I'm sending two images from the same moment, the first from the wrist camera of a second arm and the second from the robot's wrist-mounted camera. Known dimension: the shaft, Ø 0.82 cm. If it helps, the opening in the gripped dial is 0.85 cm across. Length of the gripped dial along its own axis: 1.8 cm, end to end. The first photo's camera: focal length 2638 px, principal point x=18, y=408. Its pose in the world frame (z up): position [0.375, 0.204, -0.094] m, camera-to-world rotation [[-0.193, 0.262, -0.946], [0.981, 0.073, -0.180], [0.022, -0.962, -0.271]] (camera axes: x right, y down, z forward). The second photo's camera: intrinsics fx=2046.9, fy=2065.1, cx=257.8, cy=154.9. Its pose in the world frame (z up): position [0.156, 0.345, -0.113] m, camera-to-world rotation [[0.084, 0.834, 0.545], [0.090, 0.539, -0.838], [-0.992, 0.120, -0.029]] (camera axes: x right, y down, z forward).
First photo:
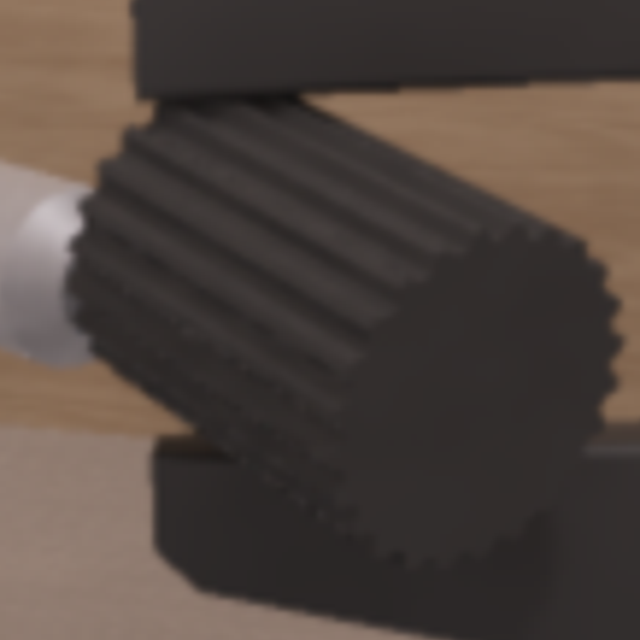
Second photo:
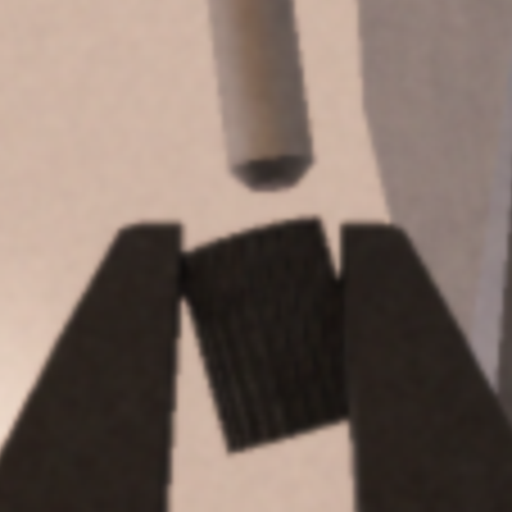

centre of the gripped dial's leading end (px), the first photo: x=204, y=235
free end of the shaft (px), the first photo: x=101, y=287
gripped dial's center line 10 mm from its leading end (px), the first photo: x=347, y=320
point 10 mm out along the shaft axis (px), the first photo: x=246, y=335
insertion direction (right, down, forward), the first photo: [-0.57, -0.23, 0.79]
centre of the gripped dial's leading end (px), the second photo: x=247, y=239
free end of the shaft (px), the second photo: x=274, y=186
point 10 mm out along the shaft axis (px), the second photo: x=287, y=292
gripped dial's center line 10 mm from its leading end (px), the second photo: x=277, y=344
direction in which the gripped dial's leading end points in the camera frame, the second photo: [-0.27, -0.95, 0.16]
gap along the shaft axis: 4.9 mm
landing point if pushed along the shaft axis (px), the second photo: x=241, y=186
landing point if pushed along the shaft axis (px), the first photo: x=134, y=215
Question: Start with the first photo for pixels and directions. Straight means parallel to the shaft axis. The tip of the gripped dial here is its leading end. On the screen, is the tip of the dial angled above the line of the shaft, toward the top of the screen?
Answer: Yes
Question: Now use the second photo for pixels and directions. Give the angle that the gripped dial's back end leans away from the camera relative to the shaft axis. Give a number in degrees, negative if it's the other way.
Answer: 4
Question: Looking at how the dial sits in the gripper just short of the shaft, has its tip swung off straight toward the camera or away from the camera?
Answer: Its tip has swung 4° toward the camera.
